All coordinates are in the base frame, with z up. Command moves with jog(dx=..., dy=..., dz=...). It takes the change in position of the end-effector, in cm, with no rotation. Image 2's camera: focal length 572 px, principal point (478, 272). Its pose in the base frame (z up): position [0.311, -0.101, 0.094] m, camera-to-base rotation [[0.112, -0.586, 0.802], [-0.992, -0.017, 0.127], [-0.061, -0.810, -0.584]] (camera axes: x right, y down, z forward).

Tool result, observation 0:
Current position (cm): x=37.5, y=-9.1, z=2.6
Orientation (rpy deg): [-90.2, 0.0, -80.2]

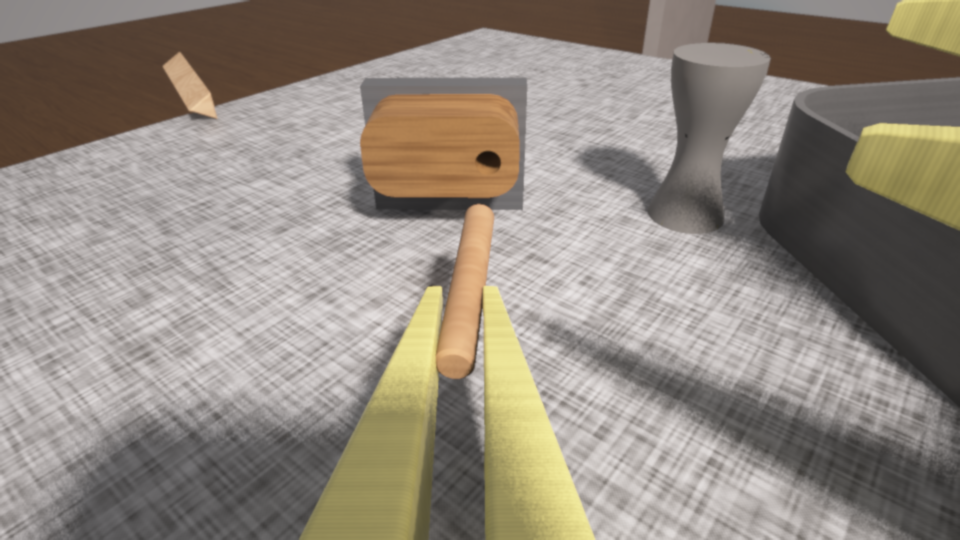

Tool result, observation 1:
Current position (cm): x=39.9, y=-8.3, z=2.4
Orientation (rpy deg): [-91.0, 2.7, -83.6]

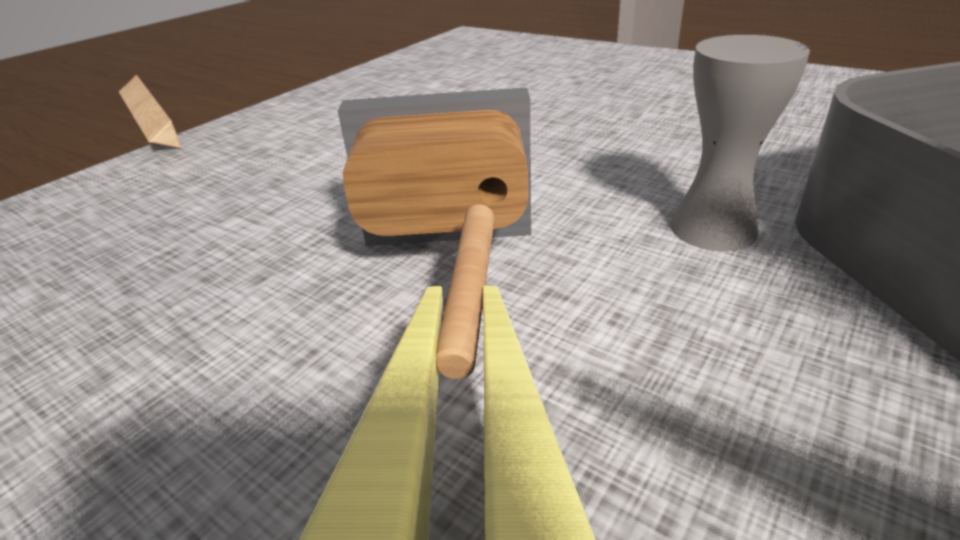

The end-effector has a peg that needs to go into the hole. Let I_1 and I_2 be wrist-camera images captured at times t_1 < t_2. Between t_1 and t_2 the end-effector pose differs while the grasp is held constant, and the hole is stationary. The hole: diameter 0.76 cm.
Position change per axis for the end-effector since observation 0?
x=2.4, y=0.8, z=-0.2
